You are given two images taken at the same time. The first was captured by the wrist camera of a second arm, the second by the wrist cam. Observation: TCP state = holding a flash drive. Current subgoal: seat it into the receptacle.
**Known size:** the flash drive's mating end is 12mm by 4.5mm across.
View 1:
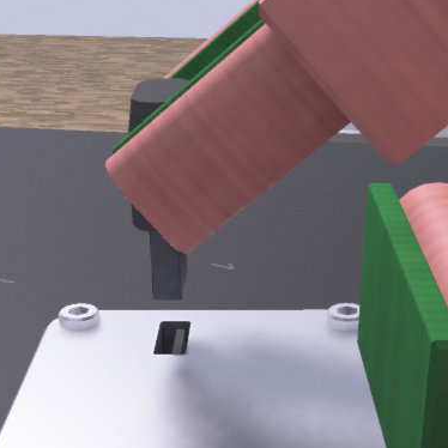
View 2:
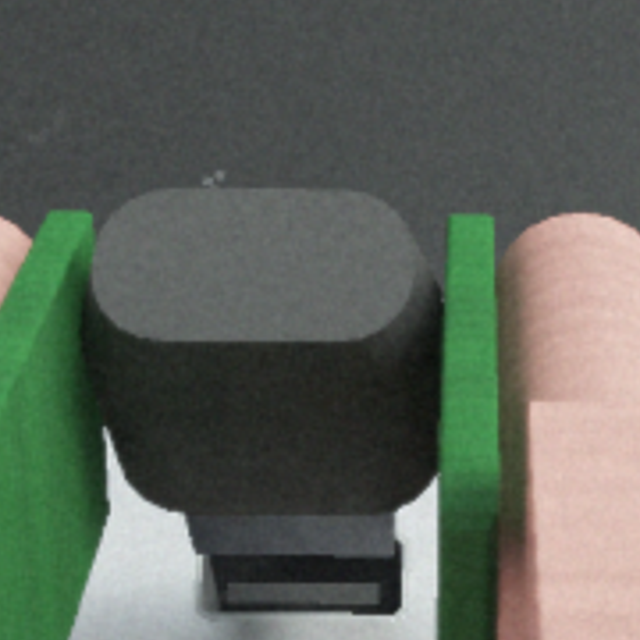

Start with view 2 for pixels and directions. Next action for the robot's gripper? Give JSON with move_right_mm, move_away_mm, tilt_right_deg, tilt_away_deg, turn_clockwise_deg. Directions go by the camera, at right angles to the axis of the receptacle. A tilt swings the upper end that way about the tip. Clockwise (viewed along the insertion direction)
{"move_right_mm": -0.1, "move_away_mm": 0.0, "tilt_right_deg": 0, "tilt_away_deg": 0, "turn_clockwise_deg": 0}
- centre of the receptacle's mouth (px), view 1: [172, 337]
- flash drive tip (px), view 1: [170, 285]
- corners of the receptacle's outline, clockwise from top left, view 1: [160, 321], [191, 321], [185, 355], [152, 355]
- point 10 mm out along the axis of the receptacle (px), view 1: [170, 279]
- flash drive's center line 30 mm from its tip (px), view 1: [162, 100]
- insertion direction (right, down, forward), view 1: [0.04, 0.94, 0.34]
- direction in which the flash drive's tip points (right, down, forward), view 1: [0.04, 0.94, 0.34]
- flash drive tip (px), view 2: [296, 521]
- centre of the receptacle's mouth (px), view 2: [302, 575]
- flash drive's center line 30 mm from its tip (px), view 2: [256, 279]
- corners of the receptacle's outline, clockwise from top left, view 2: [204, 536], [403, 538], [401, 615], [199, 612]
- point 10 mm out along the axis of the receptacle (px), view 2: [292, 514]
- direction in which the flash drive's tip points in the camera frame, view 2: [0.00, 0.47, 0.88]
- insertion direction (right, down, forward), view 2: [0.00, 0.47, 0.88]
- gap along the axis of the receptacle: 9.0 mm
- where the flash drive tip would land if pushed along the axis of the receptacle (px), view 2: [304, 575]
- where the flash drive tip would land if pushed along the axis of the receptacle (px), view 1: [172, 337]
